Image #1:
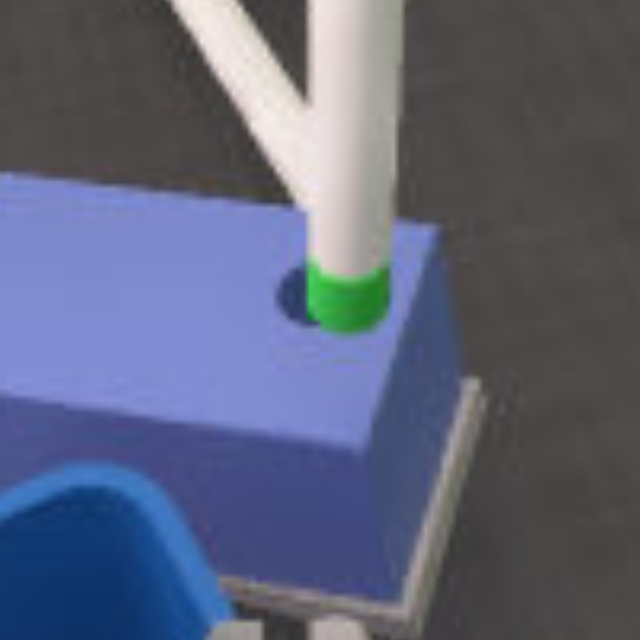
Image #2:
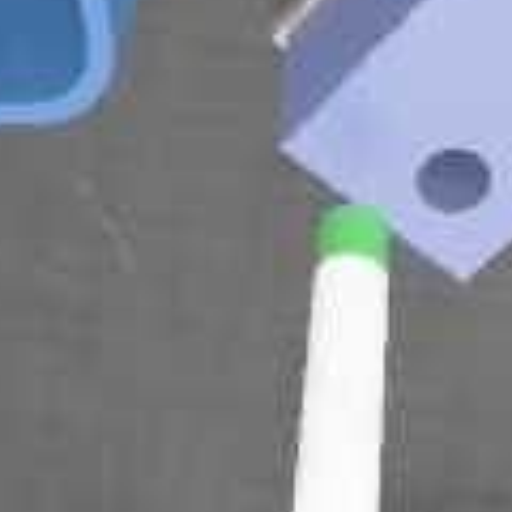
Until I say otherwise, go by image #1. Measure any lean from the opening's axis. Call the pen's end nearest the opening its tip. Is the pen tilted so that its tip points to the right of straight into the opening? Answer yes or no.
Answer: no

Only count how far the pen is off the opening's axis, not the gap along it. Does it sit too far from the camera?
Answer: No.

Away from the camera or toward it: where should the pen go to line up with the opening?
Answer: Away from it

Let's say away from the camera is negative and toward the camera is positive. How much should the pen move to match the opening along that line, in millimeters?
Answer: -14 mm

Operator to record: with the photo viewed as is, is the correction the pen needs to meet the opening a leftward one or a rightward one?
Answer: Leftward

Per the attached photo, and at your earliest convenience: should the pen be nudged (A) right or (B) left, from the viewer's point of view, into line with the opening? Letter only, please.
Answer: B
